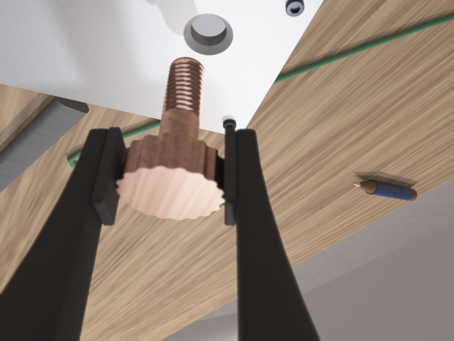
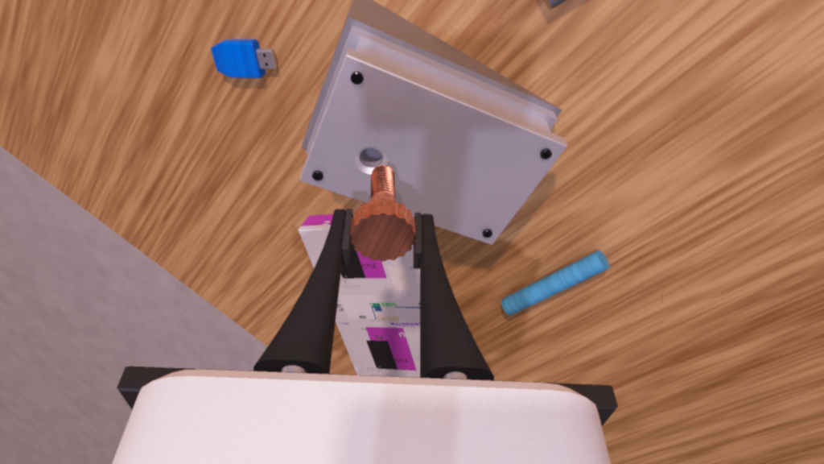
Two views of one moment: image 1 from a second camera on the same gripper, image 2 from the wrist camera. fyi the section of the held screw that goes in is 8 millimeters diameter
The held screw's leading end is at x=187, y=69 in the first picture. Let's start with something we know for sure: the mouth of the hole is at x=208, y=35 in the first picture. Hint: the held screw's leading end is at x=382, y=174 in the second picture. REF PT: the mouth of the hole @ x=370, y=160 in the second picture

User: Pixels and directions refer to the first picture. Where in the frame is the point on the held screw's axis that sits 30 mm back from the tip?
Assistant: x=171, y=186

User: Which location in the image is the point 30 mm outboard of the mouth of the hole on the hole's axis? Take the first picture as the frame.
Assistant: x=204, y=137

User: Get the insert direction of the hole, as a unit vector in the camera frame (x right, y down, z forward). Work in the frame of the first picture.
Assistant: [0.00, -0.83, 0.56]

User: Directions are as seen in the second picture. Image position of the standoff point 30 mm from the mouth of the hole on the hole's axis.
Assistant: x=365, y=216

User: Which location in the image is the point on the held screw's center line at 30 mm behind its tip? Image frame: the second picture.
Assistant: x=383, y=233

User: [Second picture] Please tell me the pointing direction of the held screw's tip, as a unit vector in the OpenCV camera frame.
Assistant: [-0.05, -0.67, 0.74]

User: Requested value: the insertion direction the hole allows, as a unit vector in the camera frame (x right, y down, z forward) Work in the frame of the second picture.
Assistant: [0.00, -0.68, 0.74]

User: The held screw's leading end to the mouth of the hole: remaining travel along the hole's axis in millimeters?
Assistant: 9.6 mm

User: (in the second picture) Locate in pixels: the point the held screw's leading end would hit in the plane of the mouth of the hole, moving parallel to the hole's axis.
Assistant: x=383, y=157

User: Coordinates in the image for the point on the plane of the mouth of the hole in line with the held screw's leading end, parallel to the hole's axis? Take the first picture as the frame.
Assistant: x=189, y=41

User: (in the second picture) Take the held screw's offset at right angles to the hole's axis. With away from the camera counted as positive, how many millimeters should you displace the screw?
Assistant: 1.7 mm

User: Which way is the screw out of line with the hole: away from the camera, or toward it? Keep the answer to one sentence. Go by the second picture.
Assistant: It is out of line toward the camera.

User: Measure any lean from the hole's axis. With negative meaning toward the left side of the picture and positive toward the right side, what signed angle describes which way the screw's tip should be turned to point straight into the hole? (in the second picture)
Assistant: +2°

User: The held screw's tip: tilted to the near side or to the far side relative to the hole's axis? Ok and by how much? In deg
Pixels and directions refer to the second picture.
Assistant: far side, 1°
